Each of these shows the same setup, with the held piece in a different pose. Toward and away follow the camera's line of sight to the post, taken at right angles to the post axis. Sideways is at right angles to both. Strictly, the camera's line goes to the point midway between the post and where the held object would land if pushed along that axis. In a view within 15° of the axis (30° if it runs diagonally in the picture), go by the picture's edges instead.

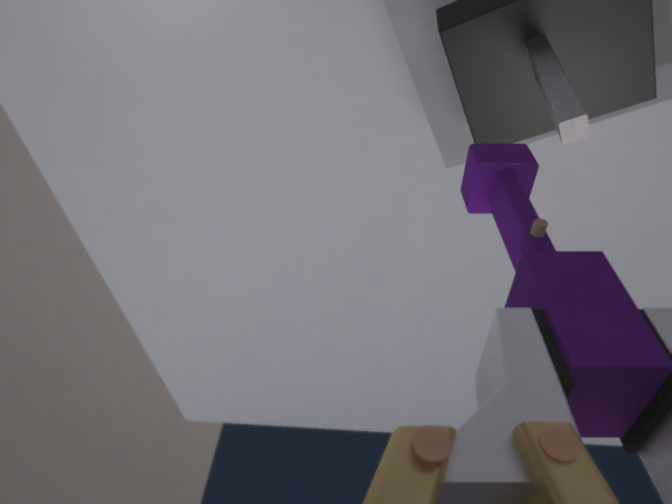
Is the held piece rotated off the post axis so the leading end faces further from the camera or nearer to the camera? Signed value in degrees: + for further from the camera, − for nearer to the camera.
0

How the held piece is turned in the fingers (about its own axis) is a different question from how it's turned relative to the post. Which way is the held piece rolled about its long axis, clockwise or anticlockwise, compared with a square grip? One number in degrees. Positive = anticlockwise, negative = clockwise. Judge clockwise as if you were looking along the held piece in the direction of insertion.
0
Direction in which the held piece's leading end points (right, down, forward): [0.00, -0.65, 0.76]

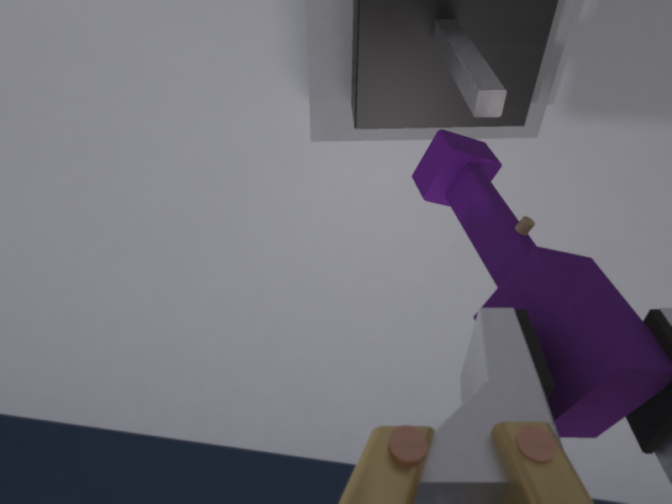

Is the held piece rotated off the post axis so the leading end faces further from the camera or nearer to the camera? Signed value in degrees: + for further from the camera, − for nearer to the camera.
-7

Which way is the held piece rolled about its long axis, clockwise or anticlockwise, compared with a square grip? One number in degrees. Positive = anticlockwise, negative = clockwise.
-23
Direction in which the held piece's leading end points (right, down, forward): [-0.20, -0.68, 0.70]

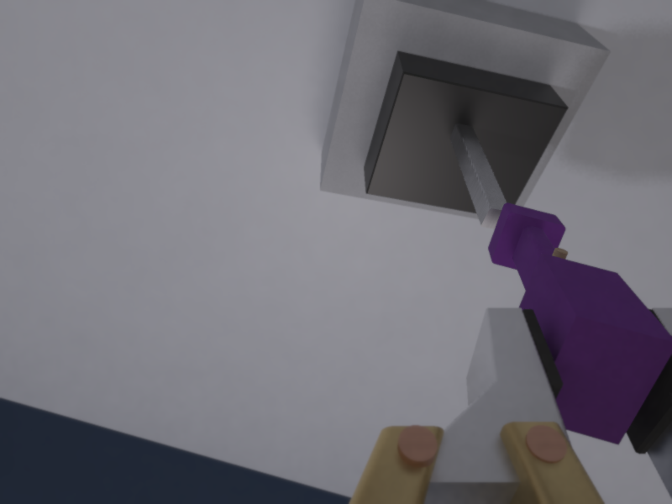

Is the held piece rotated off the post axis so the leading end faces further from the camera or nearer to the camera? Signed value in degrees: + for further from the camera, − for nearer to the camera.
22

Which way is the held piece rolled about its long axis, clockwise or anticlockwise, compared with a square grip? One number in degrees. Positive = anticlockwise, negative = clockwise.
-12
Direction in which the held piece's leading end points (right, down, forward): [0.17, -0.36, 0.92]

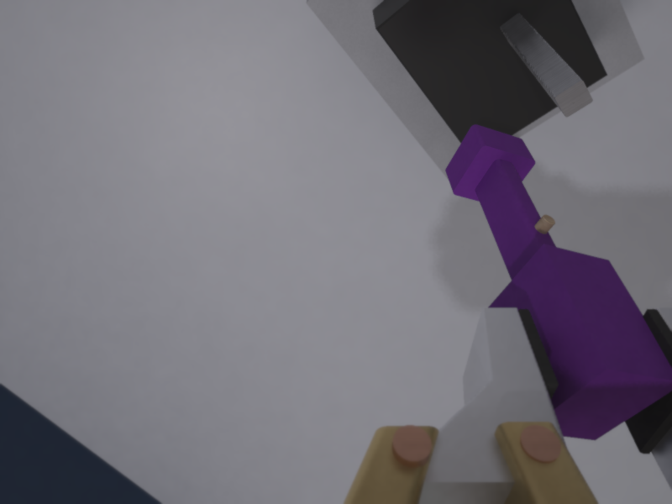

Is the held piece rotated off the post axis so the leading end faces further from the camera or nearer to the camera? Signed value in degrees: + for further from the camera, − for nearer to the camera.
-5

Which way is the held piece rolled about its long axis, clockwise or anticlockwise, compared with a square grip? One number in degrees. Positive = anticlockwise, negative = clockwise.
-20
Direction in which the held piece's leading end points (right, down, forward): [-0.05, -0.70, 0.71]

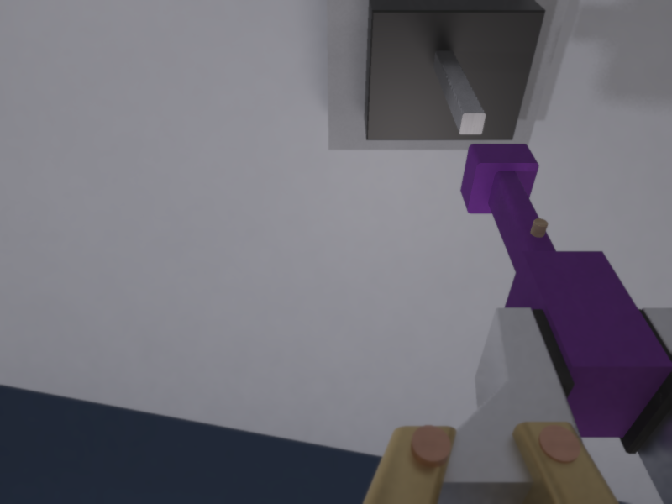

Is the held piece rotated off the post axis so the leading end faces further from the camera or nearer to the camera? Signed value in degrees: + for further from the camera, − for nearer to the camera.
0

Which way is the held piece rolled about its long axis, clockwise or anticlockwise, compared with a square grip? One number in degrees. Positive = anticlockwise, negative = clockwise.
0
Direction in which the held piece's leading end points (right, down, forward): [0.00, -0.65, 0.76]

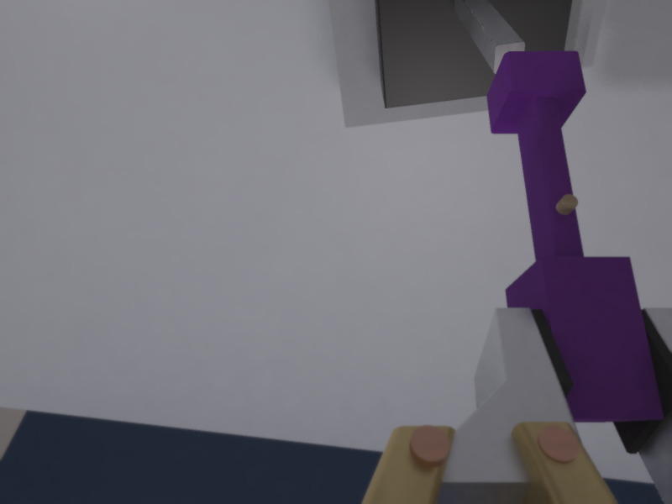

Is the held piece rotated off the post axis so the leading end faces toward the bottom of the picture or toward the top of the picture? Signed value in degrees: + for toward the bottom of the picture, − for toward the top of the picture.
-29

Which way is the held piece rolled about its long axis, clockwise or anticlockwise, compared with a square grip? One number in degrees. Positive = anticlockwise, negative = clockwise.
1
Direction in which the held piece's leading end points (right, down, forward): [0.01, -0.94, 0.35]

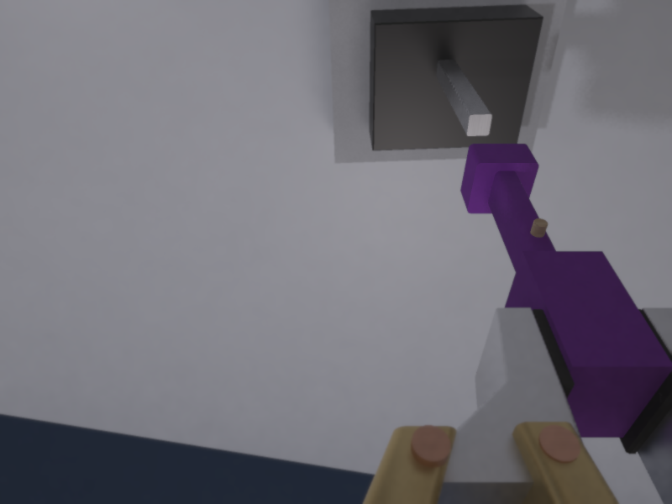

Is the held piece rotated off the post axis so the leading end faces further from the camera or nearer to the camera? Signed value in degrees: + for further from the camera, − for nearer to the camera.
-2

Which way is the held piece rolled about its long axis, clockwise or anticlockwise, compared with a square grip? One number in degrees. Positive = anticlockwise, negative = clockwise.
0
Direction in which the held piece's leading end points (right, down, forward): [0.00, -0.65, 0.76]

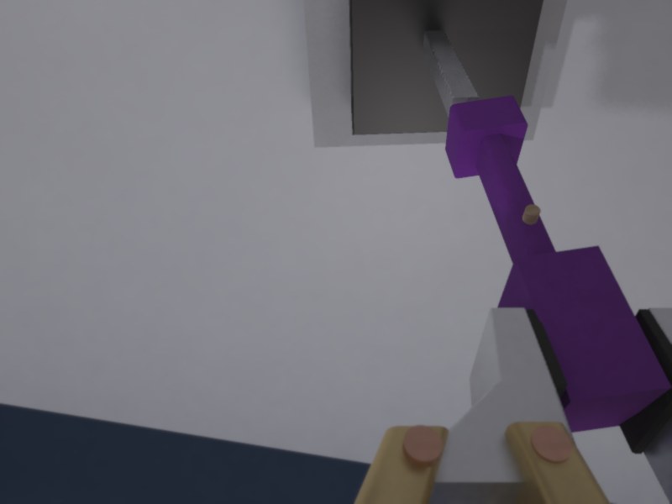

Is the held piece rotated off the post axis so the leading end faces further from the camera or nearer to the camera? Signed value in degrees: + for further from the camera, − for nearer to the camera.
-15

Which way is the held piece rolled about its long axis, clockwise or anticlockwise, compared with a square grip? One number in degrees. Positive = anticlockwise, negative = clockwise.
5
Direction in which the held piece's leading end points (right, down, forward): [-0.11, -0.81, 0.57]
